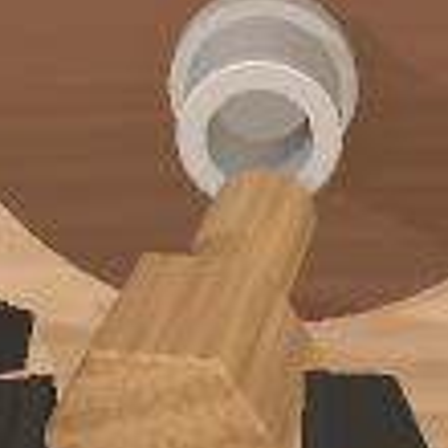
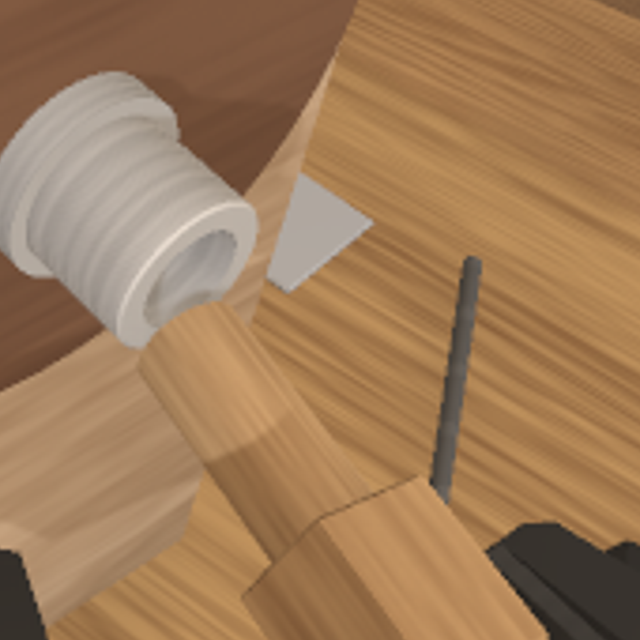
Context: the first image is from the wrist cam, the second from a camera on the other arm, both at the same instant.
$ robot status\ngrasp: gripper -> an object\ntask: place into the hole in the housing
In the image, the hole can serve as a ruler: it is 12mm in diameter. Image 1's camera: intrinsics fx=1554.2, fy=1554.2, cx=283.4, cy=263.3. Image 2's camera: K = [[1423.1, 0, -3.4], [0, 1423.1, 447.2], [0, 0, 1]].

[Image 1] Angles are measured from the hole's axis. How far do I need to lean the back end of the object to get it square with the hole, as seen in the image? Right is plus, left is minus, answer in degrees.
10°
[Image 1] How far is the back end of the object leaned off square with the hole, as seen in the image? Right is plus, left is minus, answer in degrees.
-10°
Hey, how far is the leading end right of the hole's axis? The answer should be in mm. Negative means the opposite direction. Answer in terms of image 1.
1
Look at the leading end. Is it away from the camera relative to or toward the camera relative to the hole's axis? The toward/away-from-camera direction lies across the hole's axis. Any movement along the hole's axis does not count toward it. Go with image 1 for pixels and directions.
away
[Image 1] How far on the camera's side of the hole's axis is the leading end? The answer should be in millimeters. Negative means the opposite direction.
-9
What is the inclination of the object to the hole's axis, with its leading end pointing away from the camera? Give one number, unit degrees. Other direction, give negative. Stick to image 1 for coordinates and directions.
-2
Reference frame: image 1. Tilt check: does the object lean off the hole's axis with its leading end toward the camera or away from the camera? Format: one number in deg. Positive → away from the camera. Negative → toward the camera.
-2
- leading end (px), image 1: (264, 214)
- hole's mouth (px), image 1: (259, 140)
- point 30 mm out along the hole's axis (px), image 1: (249, 269)
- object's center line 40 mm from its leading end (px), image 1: (176, 415)
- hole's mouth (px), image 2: (190, 279)
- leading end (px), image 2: (186, 342)
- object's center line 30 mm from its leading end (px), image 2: (354, 572)
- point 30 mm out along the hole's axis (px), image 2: (412, 487)
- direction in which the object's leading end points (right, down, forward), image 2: [-0.46, -0.75, 0.48]
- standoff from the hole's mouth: 1 mm
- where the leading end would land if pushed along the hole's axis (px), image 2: (178, 334)
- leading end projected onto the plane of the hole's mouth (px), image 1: (264, 209)
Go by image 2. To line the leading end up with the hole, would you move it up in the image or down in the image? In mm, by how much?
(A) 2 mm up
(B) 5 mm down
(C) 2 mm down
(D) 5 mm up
D
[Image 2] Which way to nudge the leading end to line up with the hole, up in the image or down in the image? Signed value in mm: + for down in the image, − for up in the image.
-5
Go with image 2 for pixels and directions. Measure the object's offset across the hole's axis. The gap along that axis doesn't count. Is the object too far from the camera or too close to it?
Too far from the camera, by 7 mm.
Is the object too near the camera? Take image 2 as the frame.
No
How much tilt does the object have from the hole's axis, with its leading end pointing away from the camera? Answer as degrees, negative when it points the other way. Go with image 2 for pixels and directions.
5
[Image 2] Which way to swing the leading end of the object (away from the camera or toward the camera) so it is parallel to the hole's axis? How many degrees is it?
toward, 5 degrees
